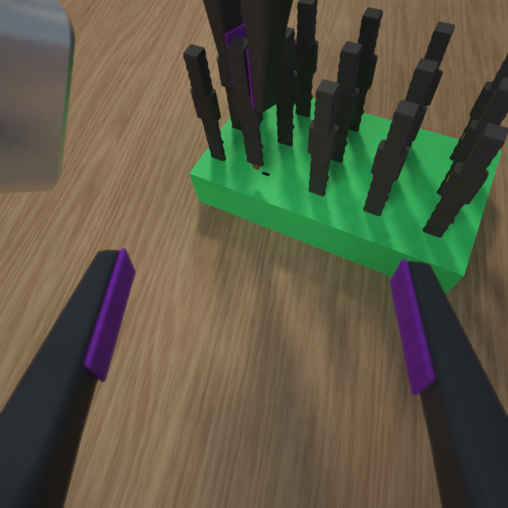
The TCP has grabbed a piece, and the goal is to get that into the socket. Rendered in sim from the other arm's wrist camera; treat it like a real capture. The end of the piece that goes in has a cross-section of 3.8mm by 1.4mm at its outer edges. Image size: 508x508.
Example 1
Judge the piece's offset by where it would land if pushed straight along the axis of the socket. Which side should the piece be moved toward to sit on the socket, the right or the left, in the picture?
right
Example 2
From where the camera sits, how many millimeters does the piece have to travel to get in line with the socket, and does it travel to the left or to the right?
4.3 mm, to the right
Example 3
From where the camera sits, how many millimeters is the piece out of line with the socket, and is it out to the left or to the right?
4.3 mm, to the left
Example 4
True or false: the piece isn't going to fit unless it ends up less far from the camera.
False
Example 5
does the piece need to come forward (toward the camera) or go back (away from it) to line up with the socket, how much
back, 2.9 mm
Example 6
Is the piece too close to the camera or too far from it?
Too close
